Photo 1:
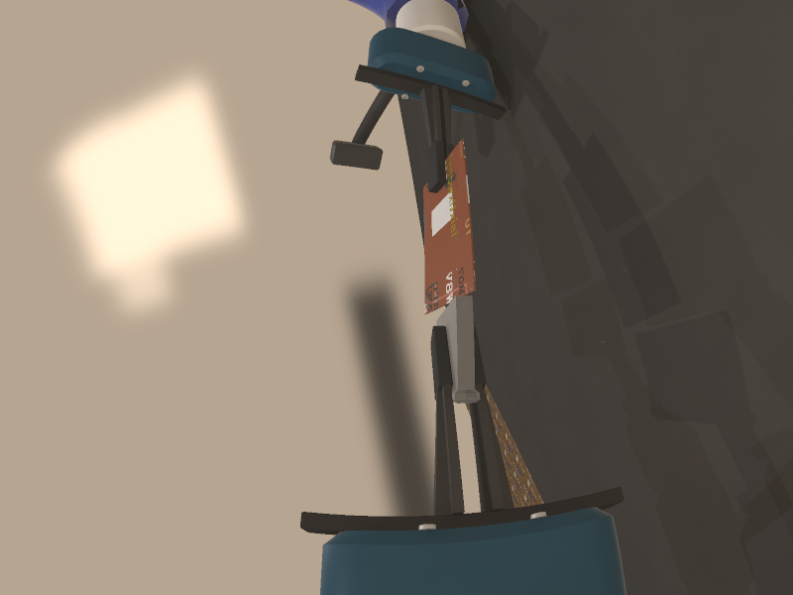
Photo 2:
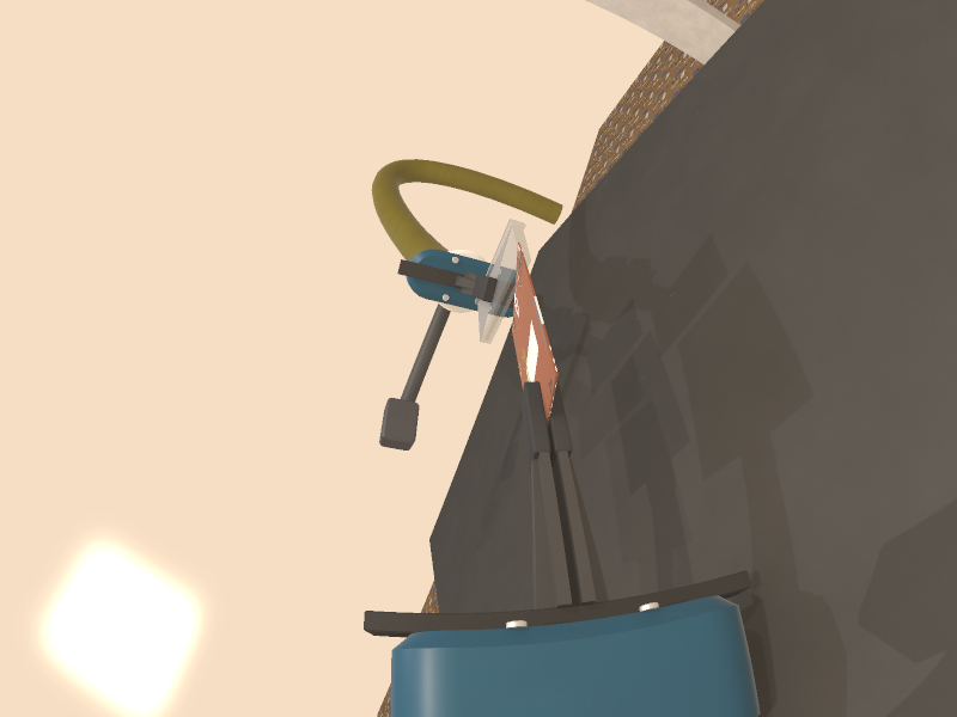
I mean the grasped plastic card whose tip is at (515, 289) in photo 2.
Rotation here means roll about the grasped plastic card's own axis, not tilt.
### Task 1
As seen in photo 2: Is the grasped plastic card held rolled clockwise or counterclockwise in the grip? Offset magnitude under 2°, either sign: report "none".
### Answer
none
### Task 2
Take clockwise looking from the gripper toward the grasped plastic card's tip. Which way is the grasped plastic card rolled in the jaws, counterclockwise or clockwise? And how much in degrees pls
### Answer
0°
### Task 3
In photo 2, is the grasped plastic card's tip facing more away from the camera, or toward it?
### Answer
away
